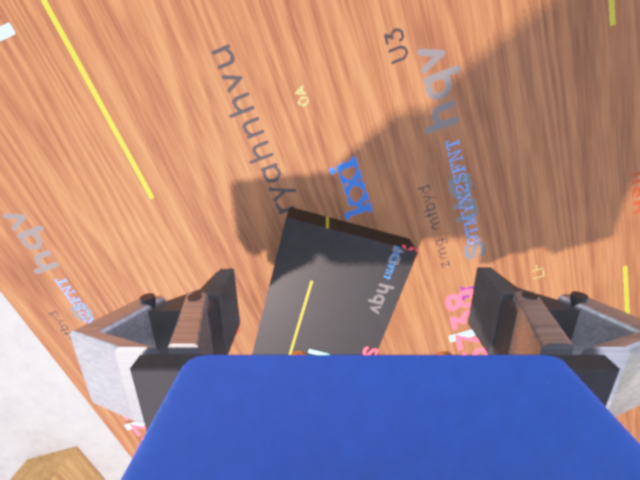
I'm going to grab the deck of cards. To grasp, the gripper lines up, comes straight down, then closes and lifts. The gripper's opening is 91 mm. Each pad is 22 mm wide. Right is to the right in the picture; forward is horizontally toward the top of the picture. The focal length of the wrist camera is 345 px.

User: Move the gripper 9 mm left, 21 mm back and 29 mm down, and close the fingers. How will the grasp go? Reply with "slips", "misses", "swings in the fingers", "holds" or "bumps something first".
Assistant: holds

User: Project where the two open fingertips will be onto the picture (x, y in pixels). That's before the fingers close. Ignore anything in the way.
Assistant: [237, 304] and [423, 304]
